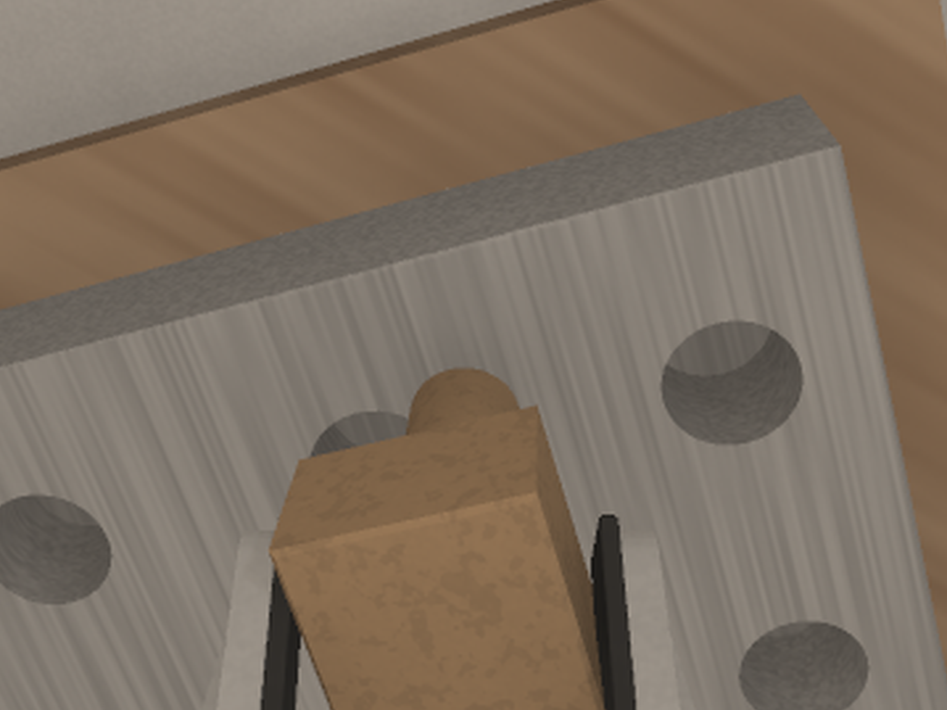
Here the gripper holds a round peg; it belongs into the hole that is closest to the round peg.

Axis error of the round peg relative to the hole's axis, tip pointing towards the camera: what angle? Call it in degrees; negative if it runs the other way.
-1
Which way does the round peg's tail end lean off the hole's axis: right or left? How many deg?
left, 2°
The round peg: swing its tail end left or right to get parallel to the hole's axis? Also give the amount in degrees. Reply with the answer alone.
right, 2°
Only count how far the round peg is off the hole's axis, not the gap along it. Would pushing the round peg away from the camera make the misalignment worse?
No
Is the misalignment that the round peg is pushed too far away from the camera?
No
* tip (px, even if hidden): (465, 413)
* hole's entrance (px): (376, 470)
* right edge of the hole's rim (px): (444, 476)
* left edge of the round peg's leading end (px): (419, 408)
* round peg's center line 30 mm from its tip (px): (446, 582)
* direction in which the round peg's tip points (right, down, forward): [0.07, -0.34, 0.94]
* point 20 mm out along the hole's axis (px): (360, 582)
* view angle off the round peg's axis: 29°
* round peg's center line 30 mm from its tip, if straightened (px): (460, 590)
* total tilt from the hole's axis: 3°
